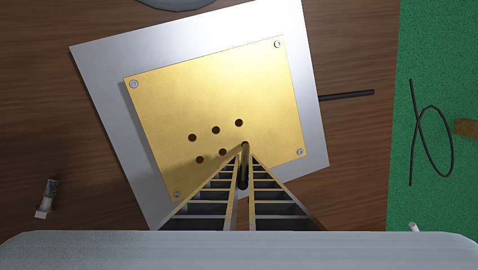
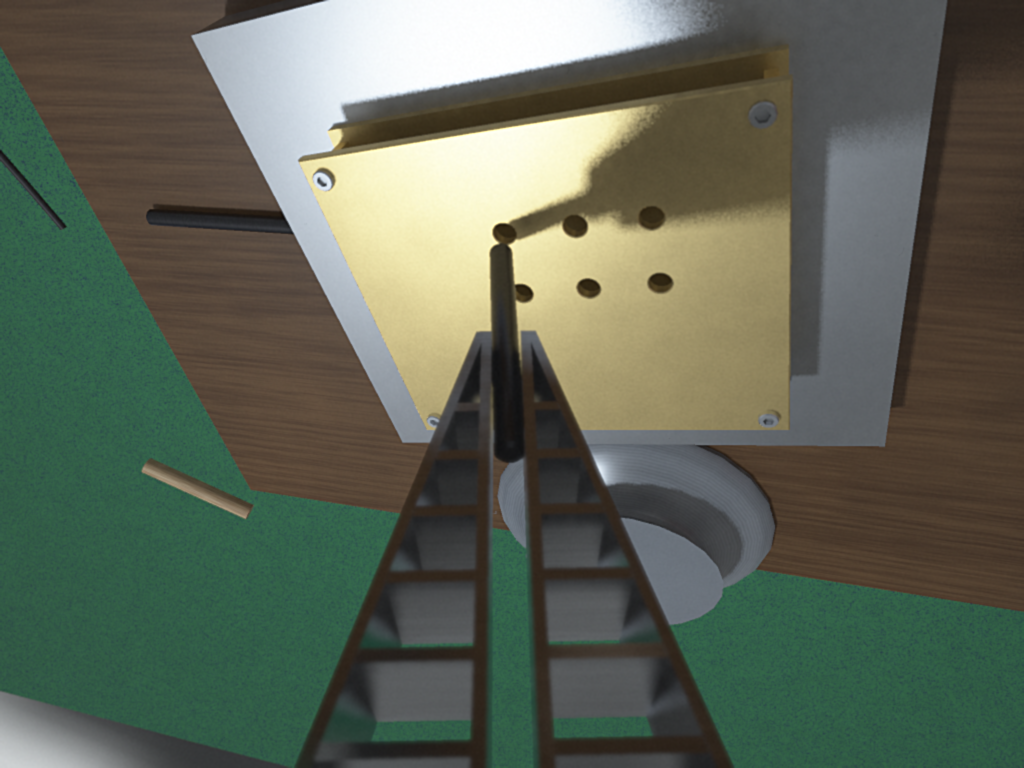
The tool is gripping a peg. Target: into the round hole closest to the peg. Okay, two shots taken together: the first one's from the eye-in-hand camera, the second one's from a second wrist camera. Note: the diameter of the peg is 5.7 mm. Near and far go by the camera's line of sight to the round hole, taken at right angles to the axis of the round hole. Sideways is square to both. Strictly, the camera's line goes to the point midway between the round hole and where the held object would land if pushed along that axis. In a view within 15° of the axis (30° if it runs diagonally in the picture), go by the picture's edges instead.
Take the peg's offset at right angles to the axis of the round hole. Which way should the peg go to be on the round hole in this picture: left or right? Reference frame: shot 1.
right
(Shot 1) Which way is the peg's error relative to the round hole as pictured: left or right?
Left
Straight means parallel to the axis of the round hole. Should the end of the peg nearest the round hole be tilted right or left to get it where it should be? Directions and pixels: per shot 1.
left
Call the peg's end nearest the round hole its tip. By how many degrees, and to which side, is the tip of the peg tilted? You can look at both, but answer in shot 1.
16° to the right
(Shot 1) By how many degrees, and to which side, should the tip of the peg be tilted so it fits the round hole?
16° to the left
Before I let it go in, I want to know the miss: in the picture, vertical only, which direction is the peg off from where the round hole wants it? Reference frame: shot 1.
Up
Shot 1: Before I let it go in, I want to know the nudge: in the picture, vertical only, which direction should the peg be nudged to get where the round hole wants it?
Down
